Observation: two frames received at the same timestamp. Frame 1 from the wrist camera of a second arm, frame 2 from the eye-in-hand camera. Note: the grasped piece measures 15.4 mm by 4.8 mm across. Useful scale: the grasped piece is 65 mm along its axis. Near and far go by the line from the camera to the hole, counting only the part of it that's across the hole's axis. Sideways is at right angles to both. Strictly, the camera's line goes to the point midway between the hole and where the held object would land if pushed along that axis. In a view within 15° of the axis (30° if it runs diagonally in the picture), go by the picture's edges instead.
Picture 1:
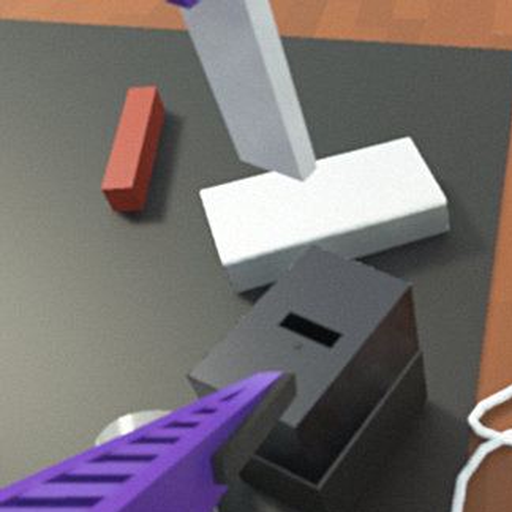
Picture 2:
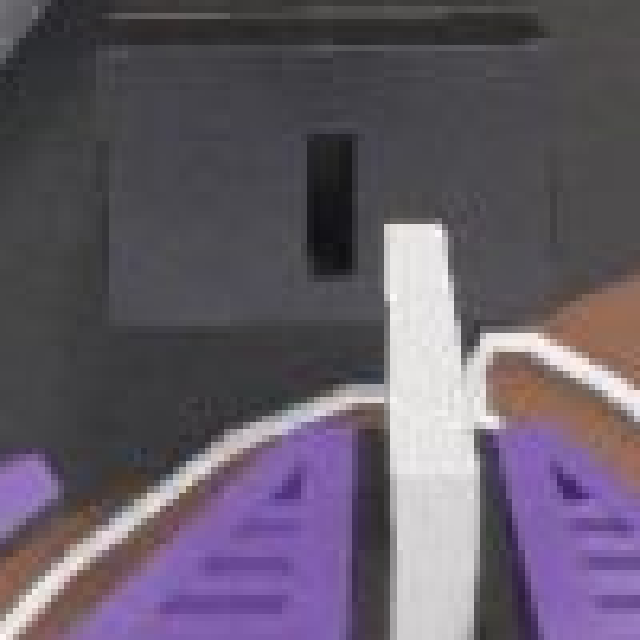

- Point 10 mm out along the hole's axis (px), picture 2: [336, 226]
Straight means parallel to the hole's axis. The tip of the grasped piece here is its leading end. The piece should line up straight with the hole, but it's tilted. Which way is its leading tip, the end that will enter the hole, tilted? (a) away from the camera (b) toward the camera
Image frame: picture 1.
a
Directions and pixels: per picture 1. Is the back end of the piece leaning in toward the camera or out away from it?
toward
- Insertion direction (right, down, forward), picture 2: [-0.07, -0.32, 0.94]
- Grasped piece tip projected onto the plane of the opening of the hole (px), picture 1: [321, 315]
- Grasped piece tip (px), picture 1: [279, 164]
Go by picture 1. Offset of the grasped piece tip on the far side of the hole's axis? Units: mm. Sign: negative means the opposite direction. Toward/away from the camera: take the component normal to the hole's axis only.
4
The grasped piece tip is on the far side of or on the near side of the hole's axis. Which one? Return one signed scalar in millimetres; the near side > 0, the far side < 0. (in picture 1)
-4
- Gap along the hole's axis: 46 mm
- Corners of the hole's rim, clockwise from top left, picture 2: [306, 134], [354, 133], [356, 276], [309, 277]
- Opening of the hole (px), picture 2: [331, 206]
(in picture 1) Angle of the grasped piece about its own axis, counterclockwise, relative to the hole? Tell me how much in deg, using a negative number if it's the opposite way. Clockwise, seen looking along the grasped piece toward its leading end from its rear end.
0
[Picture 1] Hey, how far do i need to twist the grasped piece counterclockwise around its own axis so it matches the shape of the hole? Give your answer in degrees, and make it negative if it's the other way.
0
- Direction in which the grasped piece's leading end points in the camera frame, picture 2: [0.00, -0.32, 0.95]
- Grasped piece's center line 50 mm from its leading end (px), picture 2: [428, 507]
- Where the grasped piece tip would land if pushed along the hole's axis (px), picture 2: [378, 202]
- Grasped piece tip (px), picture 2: [414, 308]
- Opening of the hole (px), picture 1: [310, 329]
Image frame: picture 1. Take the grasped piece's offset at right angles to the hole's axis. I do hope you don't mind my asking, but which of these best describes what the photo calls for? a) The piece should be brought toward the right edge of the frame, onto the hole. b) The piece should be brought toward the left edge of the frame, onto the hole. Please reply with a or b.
b
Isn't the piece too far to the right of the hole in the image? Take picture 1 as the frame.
Yes
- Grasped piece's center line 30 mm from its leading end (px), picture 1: [230, 23]
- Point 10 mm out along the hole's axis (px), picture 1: [301, 302]
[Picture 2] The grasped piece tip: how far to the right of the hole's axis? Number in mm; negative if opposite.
5
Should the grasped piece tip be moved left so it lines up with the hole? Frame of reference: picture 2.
Yes
